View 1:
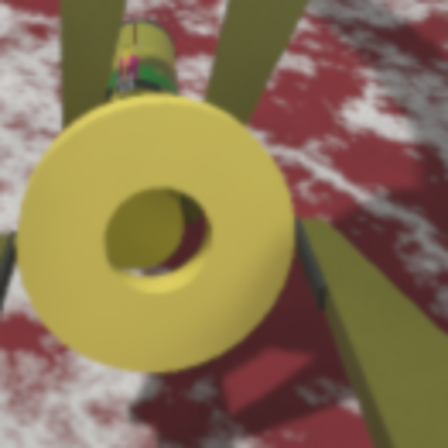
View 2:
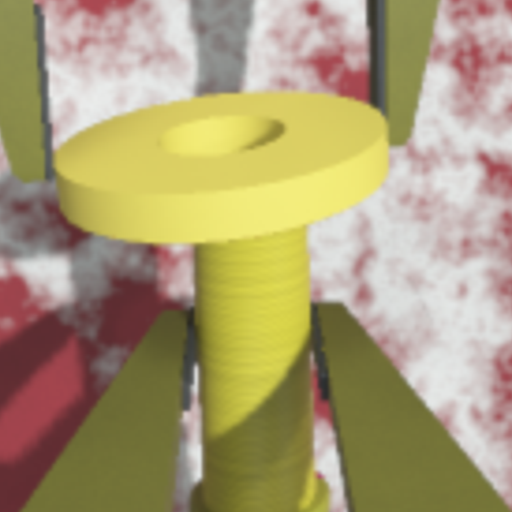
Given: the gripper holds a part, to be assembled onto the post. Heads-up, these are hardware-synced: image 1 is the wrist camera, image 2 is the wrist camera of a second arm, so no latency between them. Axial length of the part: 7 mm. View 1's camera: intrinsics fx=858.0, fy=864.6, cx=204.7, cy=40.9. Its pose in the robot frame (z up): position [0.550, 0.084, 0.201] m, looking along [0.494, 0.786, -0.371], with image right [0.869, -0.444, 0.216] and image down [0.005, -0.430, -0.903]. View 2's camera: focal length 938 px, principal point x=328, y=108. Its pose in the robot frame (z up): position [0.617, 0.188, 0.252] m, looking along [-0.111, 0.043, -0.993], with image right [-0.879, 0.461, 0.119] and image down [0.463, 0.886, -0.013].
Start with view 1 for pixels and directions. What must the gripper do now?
Swing the part's rear end 5° left and 6° to the far side, pivoting on its leading end. Move the part 0.0036 m left and 0.0019 m to the far side. Then push it straight on.
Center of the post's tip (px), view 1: x=135, y=226
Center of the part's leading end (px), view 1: x=154, y=226
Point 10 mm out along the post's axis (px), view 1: x=134, y=251
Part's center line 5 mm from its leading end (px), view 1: x=157, y=236
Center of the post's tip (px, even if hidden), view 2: x=248, y=200
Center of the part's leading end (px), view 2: x=226, y=177
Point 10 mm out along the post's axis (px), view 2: x=246, y=136
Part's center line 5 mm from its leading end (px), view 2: x=223, y=145
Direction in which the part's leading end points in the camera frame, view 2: [0.08, 0.96, 0.27]
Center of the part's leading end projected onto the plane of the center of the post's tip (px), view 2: x=228, y=206
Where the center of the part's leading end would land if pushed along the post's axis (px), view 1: x=154, y=216

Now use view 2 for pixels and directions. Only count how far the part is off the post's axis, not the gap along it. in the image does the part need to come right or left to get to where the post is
right
